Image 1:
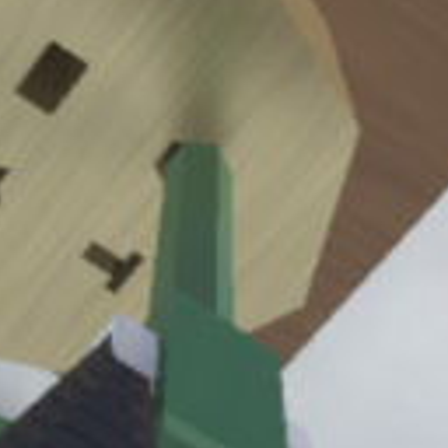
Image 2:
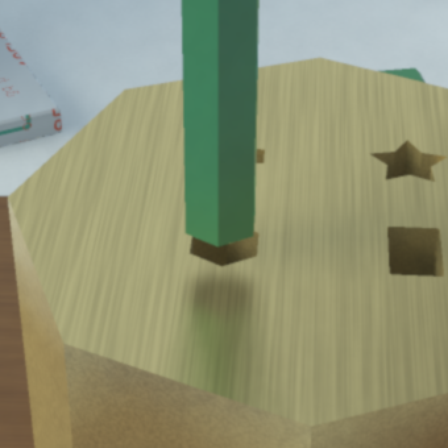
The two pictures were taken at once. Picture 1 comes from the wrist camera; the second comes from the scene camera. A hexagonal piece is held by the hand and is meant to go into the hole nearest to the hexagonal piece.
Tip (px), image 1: (199, 168)
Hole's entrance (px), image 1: (185, 167)
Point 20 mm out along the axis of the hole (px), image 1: (180, 227)
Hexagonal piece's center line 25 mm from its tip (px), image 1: (194, 248)
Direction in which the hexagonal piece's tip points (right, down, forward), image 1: [0.00, -0.32, 0.95]
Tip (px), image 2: (220, 224)
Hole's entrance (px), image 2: (224, 243)
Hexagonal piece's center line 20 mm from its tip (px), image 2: (220, 99)
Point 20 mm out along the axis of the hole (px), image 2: (224, 122)
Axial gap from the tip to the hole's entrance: 6.0 mm
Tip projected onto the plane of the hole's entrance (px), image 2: (220, 259)
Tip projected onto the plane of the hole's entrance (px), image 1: (199, 152)

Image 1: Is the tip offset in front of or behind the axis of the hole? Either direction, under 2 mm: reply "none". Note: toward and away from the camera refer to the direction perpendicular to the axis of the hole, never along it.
In front

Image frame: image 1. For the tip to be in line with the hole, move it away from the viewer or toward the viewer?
Away

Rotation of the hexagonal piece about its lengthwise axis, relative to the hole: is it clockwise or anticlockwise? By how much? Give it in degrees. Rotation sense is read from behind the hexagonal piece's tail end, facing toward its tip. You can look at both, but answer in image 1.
0.0°

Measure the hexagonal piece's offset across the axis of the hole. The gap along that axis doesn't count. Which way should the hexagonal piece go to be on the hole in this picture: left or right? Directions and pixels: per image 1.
left

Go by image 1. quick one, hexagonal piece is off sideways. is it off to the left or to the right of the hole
to the right
